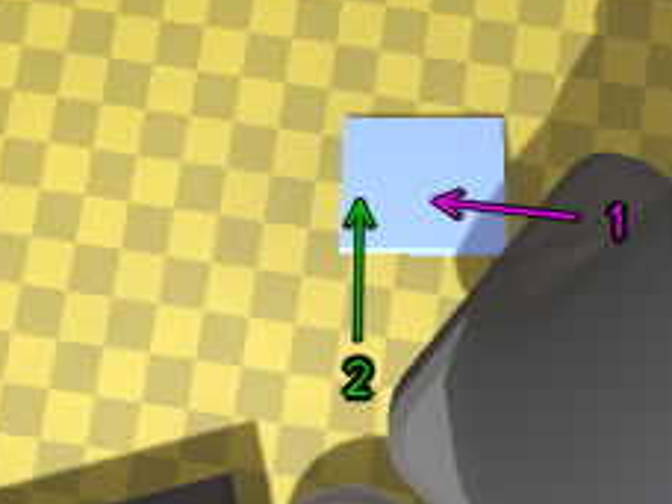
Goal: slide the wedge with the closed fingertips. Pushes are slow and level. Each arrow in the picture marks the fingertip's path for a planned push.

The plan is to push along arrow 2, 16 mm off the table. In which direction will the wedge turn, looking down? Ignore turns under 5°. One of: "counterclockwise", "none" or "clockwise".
clockwise
